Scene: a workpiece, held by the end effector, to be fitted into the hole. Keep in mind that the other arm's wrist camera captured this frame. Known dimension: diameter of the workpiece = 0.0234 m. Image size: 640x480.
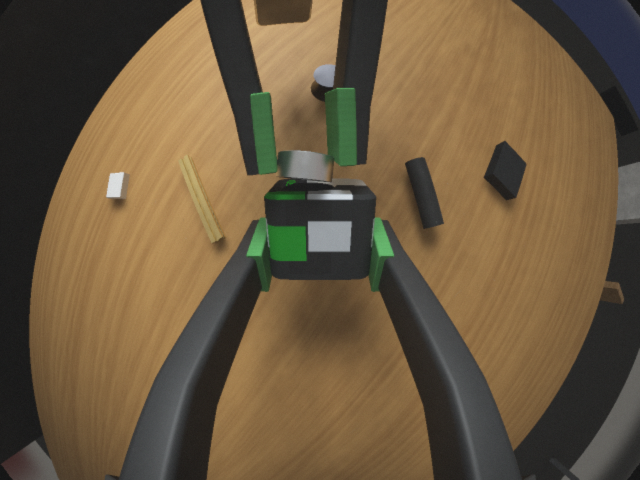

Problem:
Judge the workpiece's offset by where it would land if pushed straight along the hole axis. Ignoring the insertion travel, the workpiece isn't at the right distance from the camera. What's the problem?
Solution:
It's too close to the camera.

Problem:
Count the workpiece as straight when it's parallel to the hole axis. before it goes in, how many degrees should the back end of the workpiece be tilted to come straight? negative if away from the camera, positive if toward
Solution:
+12°

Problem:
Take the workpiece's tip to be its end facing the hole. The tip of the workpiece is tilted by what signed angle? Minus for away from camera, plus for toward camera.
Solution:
+12°

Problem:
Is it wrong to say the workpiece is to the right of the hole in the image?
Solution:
Yes

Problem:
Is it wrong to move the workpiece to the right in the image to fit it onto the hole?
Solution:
No
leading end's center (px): (303, 179)
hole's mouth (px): (308, 185)
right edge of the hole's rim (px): (334, 184)
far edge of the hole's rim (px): (308, 180)
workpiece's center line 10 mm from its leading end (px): (306, 155)
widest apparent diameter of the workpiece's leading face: 57 px
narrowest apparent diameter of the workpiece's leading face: 2 px
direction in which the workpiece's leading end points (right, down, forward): [-0.11, 0.97, 0.21]
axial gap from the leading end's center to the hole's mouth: 5.4 mm
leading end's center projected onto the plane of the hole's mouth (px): (303, 191)
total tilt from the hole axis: 14°
